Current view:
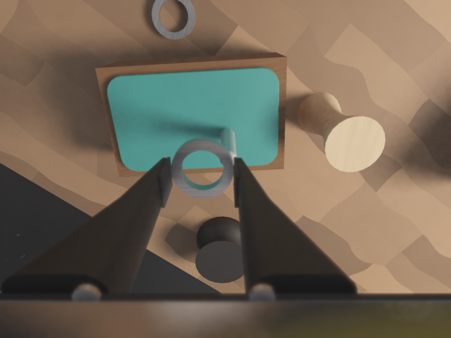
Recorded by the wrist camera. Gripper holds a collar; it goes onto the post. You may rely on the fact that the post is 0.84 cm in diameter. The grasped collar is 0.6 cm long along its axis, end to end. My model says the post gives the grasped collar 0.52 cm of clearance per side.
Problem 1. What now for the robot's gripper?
Swing the collar's rear end 2.2° away from the viewer, pivoting on its leading end. Shift the collar 11.6 mm to the right. Then guide it straight on.
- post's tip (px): [228, 160]
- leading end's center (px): [203, 166]
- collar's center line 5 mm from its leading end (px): [202, 170]
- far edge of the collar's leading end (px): [201, 193]
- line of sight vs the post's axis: 22.6°
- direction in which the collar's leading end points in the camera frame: [0.00, -0.38, 0.92]
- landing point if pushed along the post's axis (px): [204, 157]
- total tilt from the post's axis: 2.3°
